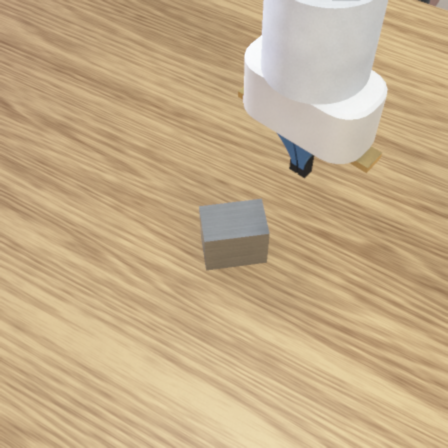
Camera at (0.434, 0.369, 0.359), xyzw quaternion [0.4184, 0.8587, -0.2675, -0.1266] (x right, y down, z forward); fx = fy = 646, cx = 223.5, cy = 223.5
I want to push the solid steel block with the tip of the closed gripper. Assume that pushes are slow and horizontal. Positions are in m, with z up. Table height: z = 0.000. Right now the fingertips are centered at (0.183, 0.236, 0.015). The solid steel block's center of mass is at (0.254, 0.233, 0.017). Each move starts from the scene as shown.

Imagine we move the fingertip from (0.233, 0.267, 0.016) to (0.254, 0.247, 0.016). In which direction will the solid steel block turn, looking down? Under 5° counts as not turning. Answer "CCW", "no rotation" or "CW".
CW

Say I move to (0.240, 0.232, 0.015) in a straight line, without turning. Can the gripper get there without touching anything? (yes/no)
no

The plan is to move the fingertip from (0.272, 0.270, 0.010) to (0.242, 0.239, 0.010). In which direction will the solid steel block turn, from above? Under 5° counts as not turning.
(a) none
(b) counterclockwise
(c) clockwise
b

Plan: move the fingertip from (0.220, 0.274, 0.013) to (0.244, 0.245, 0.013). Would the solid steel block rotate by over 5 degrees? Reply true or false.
false

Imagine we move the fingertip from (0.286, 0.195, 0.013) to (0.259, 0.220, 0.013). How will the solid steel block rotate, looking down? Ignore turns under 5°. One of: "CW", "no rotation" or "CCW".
CW

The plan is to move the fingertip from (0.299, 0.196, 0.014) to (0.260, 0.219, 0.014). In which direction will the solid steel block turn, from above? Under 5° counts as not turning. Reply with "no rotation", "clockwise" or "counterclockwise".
clockwise
